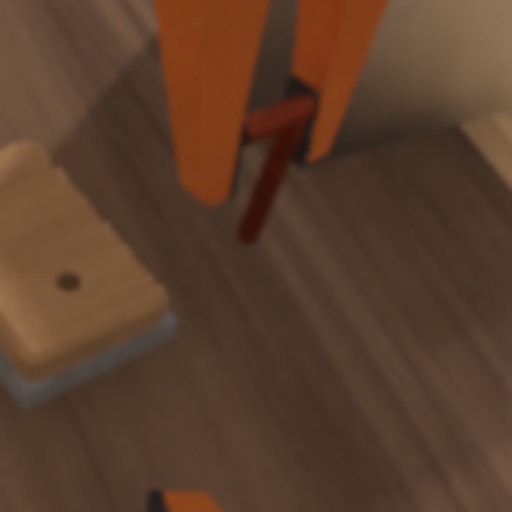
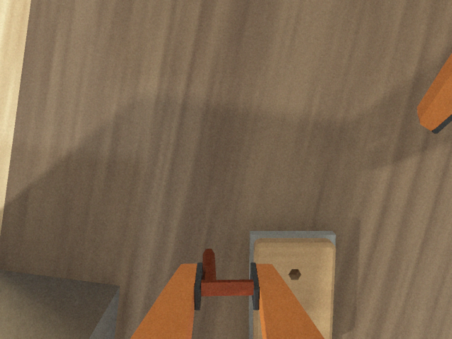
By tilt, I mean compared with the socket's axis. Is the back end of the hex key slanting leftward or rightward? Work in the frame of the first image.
It slants rightward.
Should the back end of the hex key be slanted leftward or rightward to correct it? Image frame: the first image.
It should be slanted leftward.
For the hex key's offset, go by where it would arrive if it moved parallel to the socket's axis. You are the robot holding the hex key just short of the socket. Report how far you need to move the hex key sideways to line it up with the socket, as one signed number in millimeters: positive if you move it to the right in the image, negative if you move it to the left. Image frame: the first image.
-31.5 mm
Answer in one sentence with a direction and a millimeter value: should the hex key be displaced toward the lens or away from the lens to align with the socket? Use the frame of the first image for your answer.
It should be displaced 17.6 mm toward the lens.
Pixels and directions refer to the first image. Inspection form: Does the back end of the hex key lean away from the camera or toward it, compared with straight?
The back end leans 5° toward the camera.
